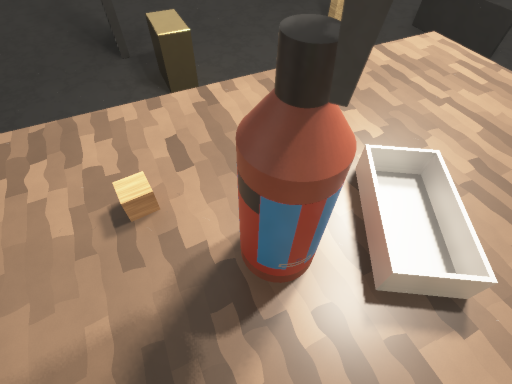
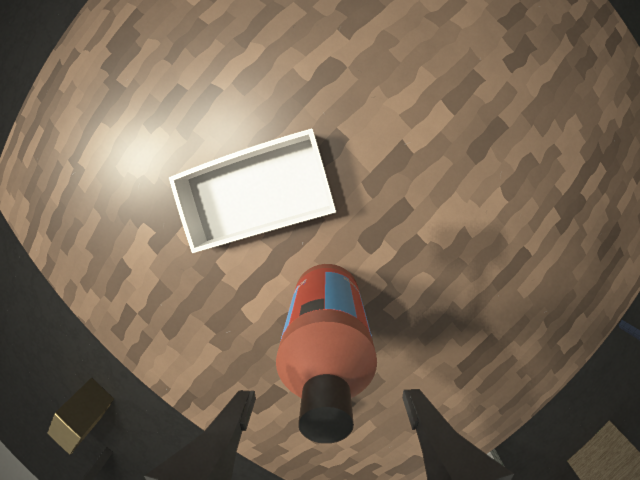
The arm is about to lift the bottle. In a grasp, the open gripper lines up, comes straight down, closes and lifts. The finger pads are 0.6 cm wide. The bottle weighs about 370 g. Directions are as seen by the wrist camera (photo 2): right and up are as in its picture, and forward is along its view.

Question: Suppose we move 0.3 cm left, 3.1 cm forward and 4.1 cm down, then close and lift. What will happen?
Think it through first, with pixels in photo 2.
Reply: Open fingertips: (265, 426) and (381, 426)
Their height above the table: 16.3 cm
Way in: clear.
Between the pads: nothing. They close 1.1 cm to the side of it.
Answer: The fingers miss it, and close on air.
